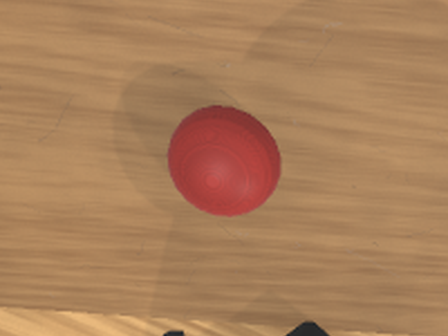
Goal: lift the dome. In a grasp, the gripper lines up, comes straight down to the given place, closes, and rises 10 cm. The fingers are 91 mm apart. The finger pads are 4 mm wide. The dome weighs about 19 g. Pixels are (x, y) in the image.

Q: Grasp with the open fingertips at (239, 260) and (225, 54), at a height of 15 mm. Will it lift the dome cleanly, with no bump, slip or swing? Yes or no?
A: No
